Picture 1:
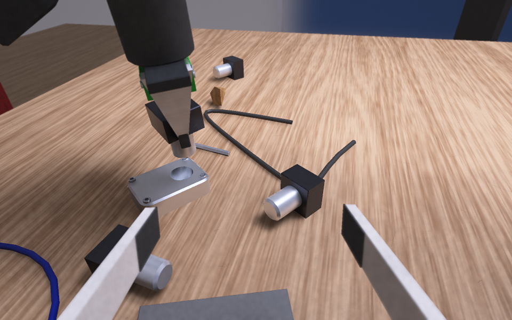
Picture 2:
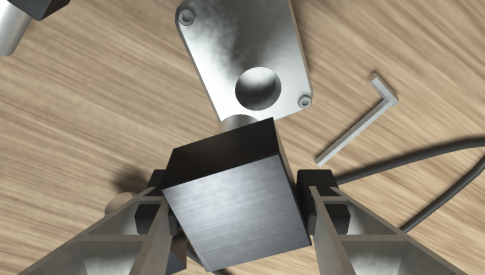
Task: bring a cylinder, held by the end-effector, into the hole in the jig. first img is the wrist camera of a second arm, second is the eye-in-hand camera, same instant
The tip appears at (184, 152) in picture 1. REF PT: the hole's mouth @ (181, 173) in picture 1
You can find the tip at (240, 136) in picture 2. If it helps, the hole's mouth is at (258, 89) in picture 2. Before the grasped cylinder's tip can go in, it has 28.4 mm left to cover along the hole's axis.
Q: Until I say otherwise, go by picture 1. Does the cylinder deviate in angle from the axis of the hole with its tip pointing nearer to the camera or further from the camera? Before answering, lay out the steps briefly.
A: If it were straight, the cylinder would be seen about 58° from end-on
It's seen about 51° from end-on
Its tail end leans 58 - 51 = 7° nearer to the camera, so its tip points further from the camera
Answer: further
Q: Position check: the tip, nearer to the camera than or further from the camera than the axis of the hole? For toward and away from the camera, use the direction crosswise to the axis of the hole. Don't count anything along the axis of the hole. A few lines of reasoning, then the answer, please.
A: Picture 1: tip at (184, 152), hole at (181, 173)
Picture 2: tip at (240, 136), hole at (258, 89)
Let g be the gap along the axis, d the offset away from picture 1's camera, and s the offset to the right in picture 1
s ≈ 5.9 mm
In picture 1 it looks 16.5 mm out along the axis: 0.81 g + 0.58 d - 0.01 s = 16.5
In picture 2 it looks -12.5 mm across the axis (right is positive): 0.92 d - 0.4 s = -12.5
Solving: g = 28.3 mm, d = -11.0 mm
Answer: nearer
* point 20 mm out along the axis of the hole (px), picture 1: (178, 154)
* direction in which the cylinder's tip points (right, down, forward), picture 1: [0.05, 0.73, 0.68]
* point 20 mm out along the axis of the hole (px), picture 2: (266, 110)
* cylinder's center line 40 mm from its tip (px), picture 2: (239, 204)
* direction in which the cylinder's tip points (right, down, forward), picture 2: [0.00, -0.45, 0.89]
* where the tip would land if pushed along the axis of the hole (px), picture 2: (232, 102)
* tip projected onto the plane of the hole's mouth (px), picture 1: (189, 179)
